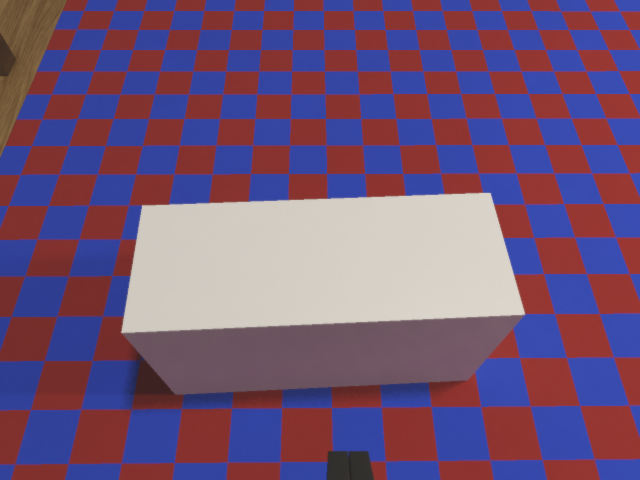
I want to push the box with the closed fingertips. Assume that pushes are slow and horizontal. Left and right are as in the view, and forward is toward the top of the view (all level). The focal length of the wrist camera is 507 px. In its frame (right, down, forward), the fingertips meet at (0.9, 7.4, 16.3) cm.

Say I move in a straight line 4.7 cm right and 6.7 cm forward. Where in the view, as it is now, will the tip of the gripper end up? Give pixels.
(462, 282)

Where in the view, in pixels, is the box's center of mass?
(320, 301)

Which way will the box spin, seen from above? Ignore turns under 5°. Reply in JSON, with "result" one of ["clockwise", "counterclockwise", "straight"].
{"result": "counterclockwise"}

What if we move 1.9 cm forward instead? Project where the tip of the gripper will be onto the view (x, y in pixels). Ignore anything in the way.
(346, 408)

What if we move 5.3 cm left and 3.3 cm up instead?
(156, 451)

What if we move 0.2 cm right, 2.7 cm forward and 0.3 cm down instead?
(350, 387)
